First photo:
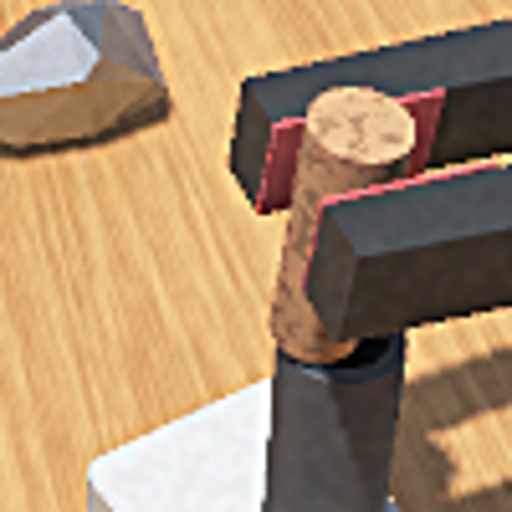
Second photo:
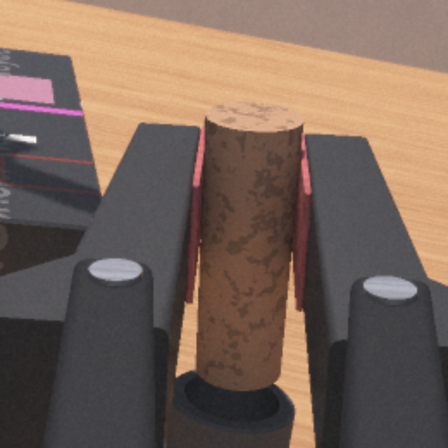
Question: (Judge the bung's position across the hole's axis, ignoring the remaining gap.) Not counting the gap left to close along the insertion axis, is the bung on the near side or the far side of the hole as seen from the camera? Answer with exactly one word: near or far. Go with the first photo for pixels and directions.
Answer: near

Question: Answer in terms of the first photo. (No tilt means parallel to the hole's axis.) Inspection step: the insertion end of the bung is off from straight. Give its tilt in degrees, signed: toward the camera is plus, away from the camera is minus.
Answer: -4°

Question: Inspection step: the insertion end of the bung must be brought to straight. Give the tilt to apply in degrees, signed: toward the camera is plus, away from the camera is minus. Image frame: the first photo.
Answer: 4°

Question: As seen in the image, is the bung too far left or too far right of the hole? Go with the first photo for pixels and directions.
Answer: Too far left

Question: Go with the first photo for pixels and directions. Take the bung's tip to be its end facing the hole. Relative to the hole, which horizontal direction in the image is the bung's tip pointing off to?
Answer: Left
